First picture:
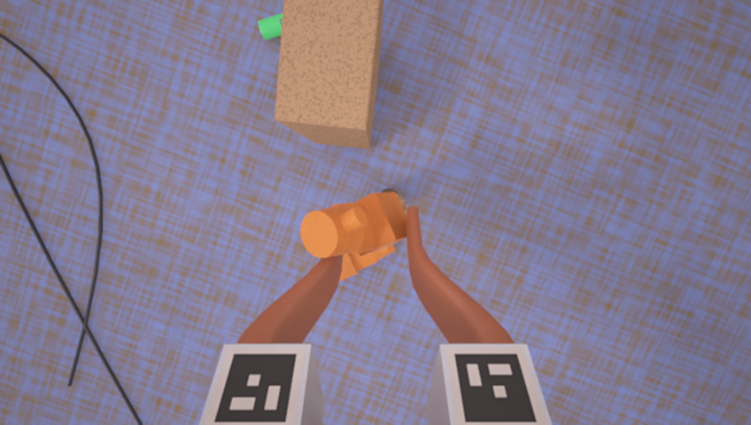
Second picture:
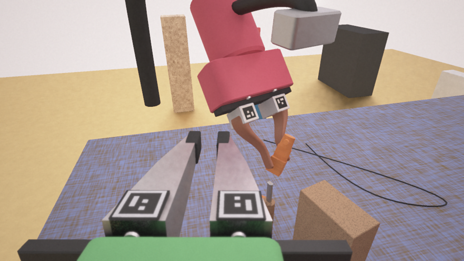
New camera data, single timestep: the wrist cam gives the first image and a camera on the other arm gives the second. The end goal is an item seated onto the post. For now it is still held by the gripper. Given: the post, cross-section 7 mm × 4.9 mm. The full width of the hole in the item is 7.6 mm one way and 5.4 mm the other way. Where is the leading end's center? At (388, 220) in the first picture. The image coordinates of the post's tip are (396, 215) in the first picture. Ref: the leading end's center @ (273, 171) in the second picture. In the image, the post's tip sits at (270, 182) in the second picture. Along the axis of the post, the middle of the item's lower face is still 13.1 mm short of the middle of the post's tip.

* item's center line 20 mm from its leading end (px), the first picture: (361, 226)
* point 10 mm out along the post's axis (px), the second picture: (270, 175)
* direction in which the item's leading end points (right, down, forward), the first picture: [0.44, -0.06, 0.90]
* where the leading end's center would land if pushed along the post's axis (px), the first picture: (387, 216)
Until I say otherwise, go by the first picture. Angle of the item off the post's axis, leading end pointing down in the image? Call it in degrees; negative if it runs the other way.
+1
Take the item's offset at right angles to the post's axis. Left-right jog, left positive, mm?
-3.6 mm
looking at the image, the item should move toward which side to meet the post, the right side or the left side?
the right side
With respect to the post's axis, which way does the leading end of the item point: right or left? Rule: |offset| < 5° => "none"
right
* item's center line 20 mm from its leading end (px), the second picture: (281, 155)
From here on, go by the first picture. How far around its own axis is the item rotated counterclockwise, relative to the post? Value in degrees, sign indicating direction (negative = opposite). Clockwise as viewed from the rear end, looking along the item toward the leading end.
+31
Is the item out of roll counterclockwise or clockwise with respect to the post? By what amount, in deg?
31° counterclockwise
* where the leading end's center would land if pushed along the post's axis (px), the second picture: (272, 181)
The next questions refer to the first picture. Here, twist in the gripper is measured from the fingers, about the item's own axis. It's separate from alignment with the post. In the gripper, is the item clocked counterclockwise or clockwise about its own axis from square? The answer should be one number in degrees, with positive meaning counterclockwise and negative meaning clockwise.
+27
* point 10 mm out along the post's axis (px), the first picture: (398, 218)
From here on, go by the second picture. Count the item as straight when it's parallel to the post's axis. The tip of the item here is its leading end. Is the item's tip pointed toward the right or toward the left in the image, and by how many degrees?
Toward the left, 19°
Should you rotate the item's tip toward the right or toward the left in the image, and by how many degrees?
Toward the right, 19°
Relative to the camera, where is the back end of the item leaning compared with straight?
Away from the camera
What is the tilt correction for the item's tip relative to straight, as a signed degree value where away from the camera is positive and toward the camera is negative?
+18°
